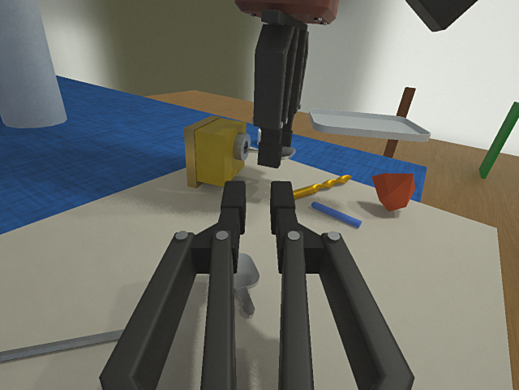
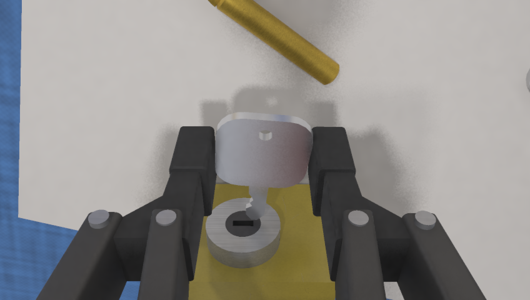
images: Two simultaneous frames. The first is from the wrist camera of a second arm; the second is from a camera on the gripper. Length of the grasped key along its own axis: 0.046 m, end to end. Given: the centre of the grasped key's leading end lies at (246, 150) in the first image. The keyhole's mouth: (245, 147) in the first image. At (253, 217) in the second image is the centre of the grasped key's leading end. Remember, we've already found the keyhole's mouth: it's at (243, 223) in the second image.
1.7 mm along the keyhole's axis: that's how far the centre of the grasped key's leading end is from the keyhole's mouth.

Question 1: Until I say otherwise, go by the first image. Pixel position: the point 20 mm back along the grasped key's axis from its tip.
(265, 151)
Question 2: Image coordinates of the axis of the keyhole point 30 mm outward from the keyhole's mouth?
(275, 153)
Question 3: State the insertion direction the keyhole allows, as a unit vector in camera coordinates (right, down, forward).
[-0.95, -0.21, 0.23]
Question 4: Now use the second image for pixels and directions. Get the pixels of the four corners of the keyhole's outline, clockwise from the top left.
(233, 220), (253, 220), (253, 226), (232, 226)
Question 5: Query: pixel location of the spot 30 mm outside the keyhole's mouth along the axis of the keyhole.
(240, 155)
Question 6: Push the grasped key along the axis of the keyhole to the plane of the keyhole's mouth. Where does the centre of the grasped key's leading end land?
(254, 221)
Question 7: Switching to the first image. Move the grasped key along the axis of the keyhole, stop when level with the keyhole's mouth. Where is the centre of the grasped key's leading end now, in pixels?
(244, 149)
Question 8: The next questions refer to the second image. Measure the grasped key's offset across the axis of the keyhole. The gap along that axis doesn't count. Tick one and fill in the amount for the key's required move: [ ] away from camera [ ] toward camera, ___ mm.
Toward camera, 1.0 mm
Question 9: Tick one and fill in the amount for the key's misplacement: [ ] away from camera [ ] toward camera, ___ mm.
Away from camera, 1.0 mm
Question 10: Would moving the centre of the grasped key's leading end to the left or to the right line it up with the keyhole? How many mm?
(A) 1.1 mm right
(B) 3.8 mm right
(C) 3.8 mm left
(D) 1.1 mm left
C
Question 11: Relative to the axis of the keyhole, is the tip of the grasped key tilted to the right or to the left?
left
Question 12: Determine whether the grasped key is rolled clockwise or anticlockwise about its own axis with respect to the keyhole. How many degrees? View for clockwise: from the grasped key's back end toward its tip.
0 degrees
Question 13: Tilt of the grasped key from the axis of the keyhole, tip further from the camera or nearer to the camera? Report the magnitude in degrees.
8 degrees further
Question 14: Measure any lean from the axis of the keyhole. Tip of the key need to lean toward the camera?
Yes
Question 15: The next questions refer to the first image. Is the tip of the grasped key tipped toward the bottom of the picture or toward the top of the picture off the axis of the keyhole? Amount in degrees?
6 degrees down
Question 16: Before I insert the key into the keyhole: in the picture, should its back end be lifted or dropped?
Dropped
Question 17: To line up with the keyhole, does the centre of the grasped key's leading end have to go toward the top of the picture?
yes
